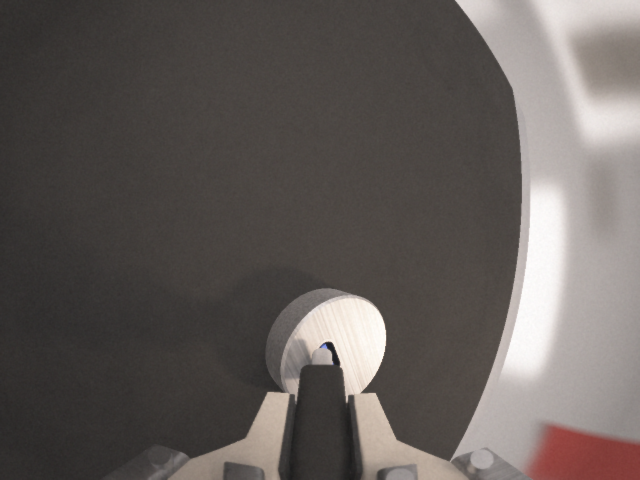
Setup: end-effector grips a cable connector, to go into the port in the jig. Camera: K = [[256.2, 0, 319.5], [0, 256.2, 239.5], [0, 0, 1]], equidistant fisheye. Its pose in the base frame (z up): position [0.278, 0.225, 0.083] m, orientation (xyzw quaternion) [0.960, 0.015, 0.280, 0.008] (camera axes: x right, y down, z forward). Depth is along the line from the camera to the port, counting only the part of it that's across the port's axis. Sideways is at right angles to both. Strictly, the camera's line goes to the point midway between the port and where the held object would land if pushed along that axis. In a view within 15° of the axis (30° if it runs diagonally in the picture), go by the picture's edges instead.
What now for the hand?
Tilt the cable connector's tail end 30 deg toward the top of the picture and 18 deg to the far side, pivoting on its tip. Roll it 19 deg counterclockwise, as seen from its tail end. Move the cable connector 3 mm toward the top of the picture and 4 mm to the far side. Then guide it straight in.

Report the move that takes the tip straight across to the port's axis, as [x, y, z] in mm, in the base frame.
[4.8, 0.0, 0.0]

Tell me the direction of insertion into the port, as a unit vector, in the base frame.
[0.00, 0.00, -1.00]

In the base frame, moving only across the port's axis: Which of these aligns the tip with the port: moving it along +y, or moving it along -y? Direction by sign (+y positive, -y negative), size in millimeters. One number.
0

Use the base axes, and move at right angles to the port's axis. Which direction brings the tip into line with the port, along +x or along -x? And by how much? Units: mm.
+x, 5 mm

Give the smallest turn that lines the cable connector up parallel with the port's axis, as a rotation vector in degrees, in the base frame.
[-11, 33, 0]
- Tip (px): (321, 364)
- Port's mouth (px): (329, 358)
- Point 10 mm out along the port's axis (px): (346, 369)
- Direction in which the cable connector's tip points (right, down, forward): [0.01, -0.19, 0.98]
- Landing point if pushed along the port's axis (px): (318, 361)
